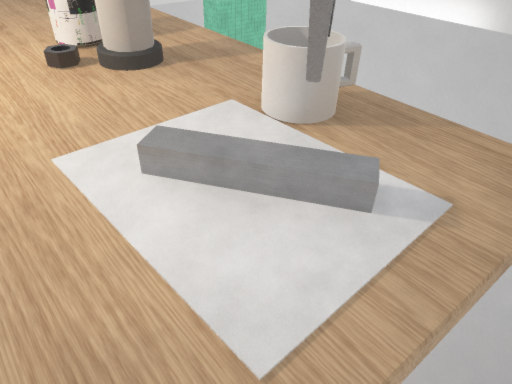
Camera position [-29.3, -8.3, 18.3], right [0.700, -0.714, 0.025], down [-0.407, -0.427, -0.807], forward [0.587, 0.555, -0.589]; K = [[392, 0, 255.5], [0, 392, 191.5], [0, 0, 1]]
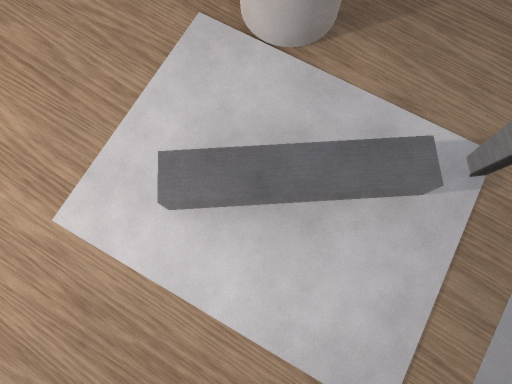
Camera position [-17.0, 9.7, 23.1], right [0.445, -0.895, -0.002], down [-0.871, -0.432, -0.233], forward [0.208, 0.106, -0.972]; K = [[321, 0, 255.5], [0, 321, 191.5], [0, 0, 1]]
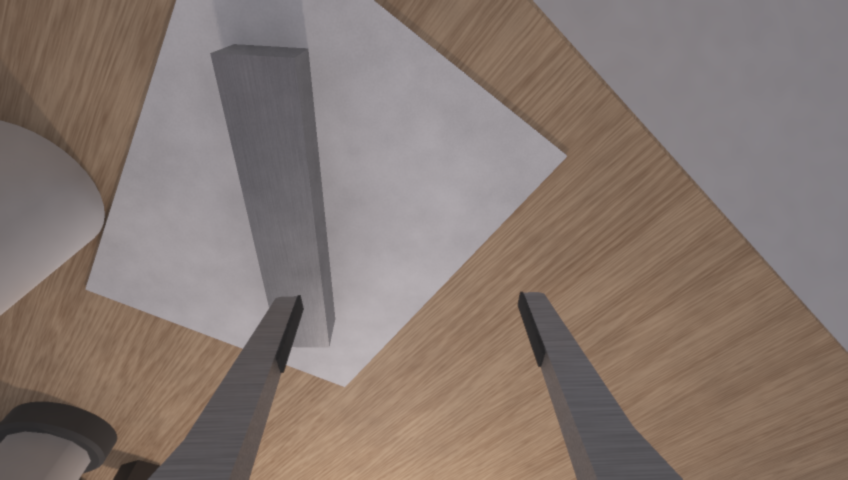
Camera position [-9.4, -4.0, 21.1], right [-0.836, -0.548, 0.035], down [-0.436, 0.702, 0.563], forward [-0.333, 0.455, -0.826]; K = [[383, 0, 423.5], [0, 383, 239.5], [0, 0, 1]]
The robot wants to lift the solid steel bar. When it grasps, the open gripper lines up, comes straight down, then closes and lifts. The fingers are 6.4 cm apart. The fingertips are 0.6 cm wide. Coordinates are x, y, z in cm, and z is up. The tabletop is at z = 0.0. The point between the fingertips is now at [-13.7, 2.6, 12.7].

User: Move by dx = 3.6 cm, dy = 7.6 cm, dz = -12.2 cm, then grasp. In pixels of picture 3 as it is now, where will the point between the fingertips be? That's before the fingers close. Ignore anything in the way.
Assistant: [295, 218]

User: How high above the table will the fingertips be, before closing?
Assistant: 0.5 cm

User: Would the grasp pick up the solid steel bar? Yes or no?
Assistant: Yes

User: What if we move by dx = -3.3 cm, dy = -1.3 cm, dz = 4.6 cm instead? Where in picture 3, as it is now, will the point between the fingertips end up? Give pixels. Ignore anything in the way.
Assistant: [578, 474]

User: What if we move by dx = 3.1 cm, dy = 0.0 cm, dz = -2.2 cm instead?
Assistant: [327, 214]
